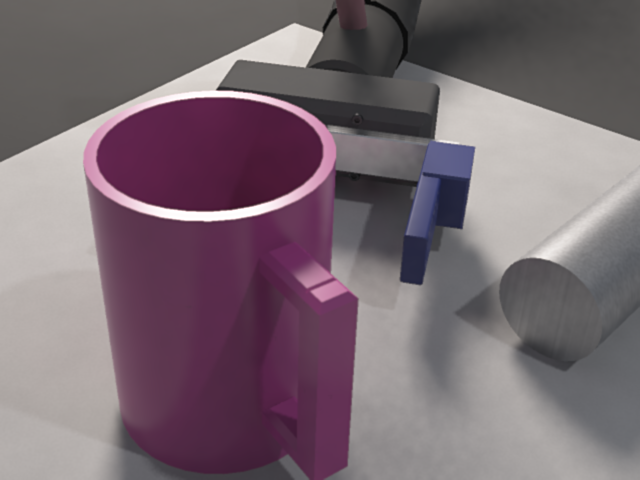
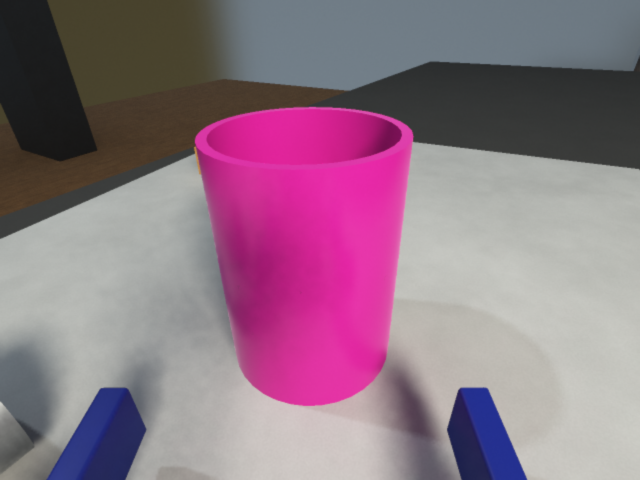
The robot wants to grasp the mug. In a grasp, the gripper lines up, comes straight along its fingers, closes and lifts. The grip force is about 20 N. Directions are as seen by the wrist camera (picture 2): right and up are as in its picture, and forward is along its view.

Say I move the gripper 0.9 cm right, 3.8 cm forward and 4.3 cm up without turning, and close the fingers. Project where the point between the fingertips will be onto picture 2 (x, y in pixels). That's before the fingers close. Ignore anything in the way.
(323, 263)

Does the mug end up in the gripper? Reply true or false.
true

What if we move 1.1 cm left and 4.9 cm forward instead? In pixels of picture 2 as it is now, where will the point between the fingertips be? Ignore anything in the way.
(276, 358)

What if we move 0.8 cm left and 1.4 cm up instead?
(268, 365)
